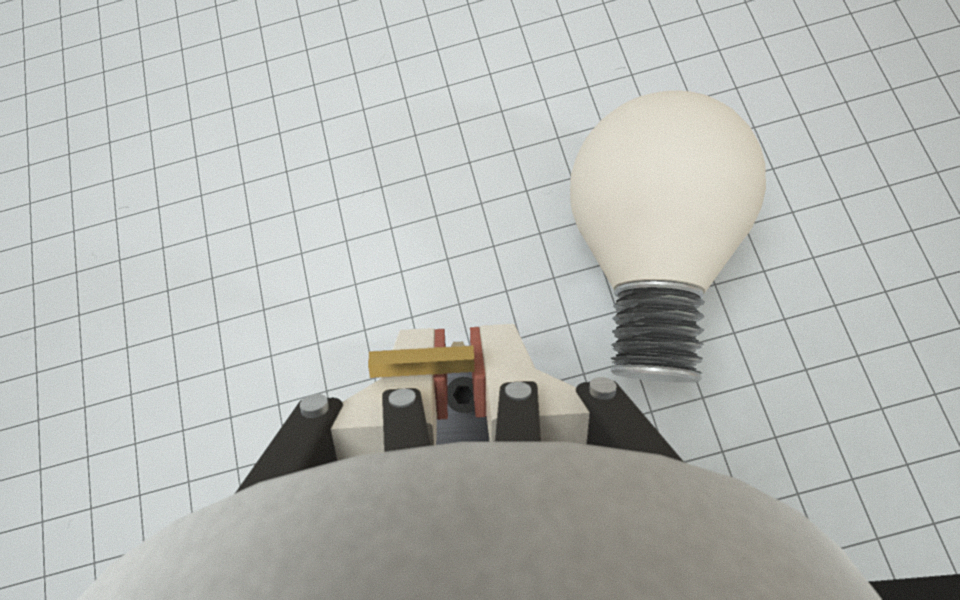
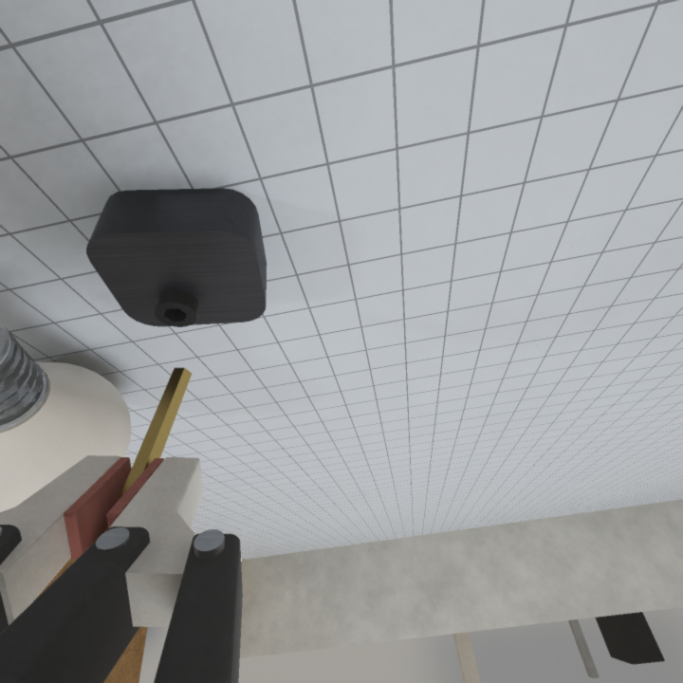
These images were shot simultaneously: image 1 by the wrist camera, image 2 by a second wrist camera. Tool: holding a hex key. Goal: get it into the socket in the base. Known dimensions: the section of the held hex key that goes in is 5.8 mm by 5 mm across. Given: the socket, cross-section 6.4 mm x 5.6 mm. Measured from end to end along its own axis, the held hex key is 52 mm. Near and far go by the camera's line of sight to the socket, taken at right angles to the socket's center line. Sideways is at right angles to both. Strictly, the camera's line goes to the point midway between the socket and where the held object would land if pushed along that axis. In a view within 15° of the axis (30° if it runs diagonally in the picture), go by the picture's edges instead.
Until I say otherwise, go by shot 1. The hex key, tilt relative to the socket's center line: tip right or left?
Left
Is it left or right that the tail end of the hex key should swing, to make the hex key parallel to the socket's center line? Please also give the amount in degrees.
Left, 7 degrees
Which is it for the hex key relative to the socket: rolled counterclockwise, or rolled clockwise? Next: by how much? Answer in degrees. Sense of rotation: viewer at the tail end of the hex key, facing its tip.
0 degrees
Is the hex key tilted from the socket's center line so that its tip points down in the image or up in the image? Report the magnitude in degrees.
Up, 9 degrees
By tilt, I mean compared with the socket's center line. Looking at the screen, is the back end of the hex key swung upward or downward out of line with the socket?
downward
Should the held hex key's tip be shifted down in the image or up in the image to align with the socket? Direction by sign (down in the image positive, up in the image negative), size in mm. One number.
12
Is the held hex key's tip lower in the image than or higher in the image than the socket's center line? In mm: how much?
Higher, 12 mm
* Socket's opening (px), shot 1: (463,394)
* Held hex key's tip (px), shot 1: (458,350)
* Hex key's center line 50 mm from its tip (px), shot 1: (458,359)
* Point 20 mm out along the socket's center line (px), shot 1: (454,392)
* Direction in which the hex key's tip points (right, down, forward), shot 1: [-0.05, 0.08, 1.00]
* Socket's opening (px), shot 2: (175,315)
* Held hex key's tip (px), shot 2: (182,372)
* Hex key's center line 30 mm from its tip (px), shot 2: (142,471)
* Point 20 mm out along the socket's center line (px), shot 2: (163,377)
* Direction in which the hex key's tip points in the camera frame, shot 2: [0.01, -0.71, 0.70]
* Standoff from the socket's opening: 11 mm
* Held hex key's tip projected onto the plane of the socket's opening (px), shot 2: (187,341)
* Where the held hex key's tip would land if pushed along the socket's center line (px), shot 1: (462,354)
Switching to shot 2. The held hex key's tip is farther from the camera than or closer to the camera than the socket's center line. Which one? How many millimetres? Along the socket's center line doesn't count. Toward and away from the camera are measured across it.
Farther, 12 mm
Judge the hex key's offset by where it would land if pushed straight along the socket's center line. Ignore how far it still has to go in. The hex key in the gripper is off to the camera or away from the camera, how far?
Away from the camera, 12 mm.
